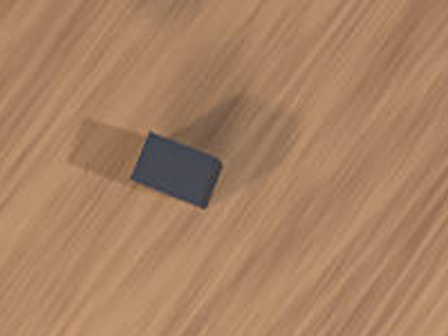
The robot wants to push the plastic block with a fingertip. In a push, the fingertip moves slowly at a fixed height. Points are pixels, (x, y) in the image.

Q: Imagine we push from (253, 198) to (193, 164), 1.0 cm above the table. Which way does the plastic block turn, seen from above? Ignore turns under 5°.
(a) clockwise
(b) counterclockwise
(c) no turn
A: b
